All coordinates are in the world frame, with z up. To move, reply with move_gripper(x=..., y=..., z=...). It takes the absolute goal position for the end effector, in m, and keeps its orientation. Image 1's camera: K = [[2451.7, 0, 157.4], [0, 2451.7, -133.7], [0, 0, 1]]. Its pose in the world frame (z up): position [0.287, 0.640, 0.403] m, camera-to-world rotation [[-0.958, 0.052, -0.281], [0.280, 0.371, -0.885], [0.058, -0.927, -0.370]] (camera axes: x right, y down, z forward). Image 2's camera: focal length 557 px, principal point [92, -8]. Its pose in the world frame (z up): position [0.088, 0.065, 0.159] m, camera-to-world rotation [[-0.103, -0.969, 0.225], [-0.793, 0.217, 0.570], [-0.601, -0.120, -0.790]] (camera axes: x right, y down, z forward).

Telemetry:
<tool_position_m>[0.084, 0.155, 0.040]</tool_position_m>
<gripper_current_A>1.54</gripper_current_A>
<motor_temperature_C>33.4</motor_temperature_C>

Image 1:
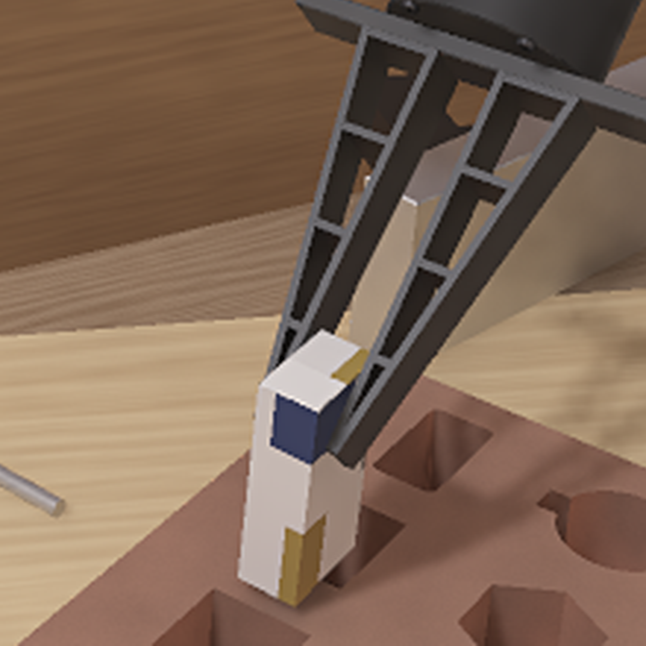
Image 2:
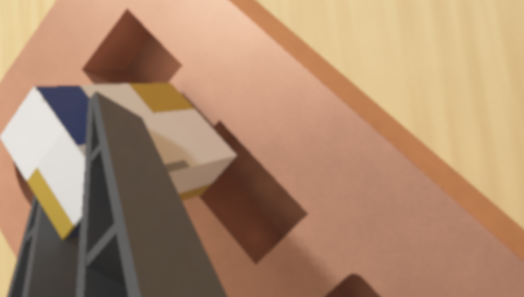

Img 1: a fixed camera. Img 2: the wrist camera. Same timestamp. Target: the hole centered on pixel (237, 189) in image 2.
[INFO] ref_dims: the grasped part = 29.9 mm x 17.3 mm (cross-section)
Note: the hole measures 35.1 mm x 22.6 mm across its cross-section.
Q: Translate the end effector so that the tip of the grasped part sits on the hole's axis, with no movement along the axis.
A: move_gripper(x=0.067, y=0.143, z=0.040)
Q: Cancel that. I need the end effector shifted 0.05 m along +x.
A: move_gripper(x=0.134, y=0.155, z=0.040)
